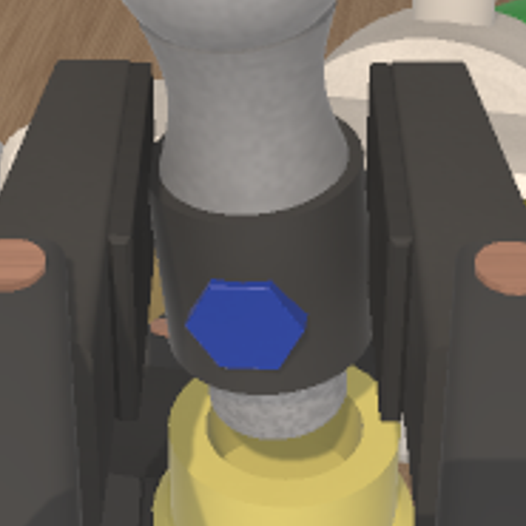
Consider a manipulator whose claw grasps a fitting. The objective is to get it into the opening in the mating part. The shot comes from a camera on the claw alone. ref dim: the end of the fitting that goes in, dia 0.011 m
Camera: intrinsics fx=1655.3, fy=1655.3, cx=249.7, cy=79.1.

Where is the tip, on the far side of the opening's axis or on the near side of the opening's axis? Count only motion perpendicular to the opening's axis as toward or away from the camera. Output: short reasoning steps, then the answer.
Tip at [278, 393], opening at [284, 423]
Gap along the axis ≈ 1.5 mm
Pushed straight in, it lands at [278, 408]
Its miss has a component of 15.5 px to the far side
Scale that way ≈ 8.42 px/mm
Offset = 15.5 / 8.42 = 1.8 mm
Answer: Far side
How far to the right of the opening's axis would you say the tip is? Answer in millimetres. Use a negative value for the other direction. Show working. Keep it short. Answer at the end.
Tip at [278, 393], opening at [284, 423]
Gap along the axis ≈ 1.5 mm
Pushed straight in, it lands at [278, 408]
Its miss has a component of 5.9 px left
Scale that way ≈ 12.49 px/mm
Offset = 5.9 / 12.49 = 0.5 mm
Answer: -0.5
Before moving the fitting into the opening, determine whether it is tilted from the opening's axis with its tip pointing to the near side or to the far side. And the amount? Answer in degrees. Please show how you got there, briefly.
Tip at [278, 393]
30 mm back along its center line: [244, 73]
If it were straight, that would be at [283, 67]
The difference has a component of 4.7 px to the near side
At about 6.97 px/mm, that's 4.7 / 6.97 = 0.7 mm
Its back end leans asin(0.7 / 30) = 1° that way, so its tip points to the far side
Answer: Far side, 1°
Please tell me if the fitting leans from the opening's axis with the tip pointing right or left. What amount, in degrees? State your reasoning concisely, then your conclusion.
Tip at [278, 393]
30 mm back along its center line: [244, 73]
If it were straight, that would be at [283, 67]
The difference has a component of 38.5 px left
At about 14.1 px/mm, that's 38.5 / 14.1 = 2.7 mm
Its back end leans asin(2.7 / 30) = 5° that way, so its tip points right
Answer: Right, 5°
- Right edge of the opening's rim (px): [363, 425]
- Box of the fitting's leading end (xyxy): [214, 350, 344, 439]
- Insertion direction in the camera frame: [0.00, 0.87, 0.50]
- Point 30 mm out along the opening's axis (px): [289, 99]
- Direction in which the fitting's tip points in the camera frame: [0.09, 0.85, 0.51]
